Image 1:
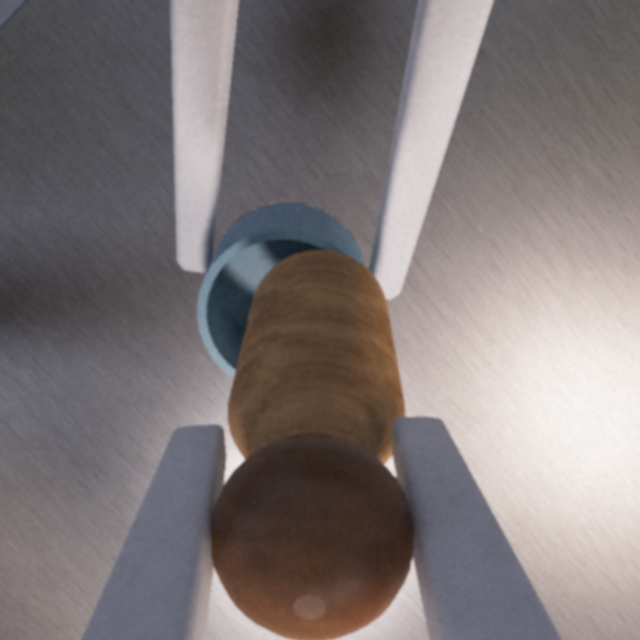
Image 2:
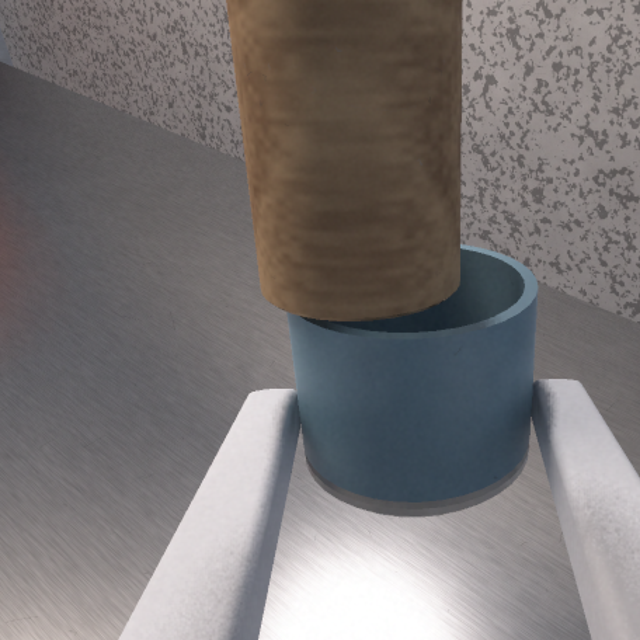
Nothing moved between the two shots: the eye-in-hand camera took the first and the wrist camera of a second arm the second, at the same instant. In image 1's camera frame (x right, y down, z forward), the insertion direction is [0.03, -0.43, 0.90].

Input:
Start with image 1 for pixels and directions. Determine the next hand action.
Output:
Swing the held figure's tail end 2° toward the viewer, pivoting on its leading end. Shift the held figure 6 mm to the left. Then push it straight in.

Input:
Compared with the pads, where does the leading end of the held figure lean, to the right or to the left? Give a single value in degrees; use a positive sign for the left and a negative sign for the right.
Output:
-3
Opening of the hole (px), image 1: (284, 316)
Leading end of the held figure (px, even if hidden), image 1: (319, 315)
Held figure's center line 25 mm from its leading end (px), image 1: (317, 381)
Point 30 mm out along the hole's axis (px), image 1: (276, 392)
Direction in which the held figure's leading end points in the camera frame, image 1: [0.04, -0.46, 0.89]
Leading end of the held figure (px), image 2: (361, 284)
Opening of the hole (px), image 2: (411, 283)
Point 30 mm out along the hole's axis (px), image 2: (401, 6)
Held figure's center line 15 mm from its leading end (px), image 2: (354, 154)
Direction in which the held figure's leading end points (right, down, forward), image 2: [0.02, 0.90, 0.44]
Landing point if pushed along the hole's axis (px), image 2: (361, 289)
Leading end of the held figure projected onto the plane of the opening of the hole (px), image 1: (319, 313)
